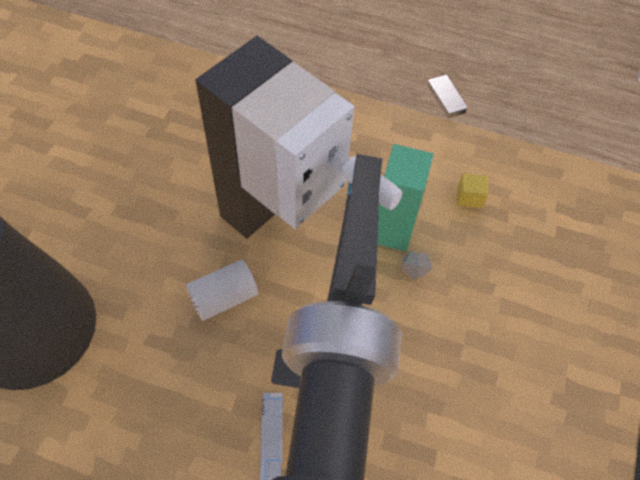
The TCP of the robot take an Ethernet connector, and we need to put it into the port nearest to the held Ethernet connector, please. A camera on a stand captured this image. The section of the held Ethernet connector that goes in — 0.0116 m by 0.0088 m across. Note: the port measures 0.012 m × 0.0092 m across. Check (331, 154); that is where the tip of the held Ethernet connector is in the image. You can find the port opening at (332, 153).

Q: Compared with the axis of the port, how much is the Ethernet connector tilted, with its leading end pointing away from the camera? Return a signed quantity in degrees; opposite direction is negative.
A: 2
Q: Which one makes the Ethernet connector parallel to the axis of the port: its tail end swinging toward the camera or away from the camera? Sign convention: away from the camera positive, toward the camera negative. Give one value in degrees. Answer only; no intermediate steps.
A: 2
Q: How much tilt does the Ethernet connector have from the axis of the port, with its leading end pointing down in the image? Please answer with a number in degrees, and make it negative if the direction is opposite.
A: 1
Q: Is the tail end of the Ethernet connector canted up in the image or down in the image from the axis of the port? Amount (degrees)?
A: 1 deg up
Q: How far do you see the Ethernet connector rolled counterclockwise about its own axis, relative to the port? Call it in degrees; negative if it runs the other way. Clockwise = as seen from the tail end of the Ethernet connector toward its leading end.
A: -2
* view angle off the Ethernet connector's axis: 66 deg
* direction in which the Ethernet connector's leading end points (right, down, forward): [-0.74, -0.58, 0.35]
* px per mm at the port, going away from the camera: 0.6
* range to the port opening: 45.7 cm
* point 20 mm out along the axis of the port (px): (354, 170)
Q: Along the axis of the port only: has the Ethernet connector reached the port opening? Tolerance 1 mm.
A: yes
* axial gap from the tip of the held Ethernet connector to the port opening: 0 mm
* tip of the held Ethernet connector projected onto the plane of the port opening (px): (331, 154)
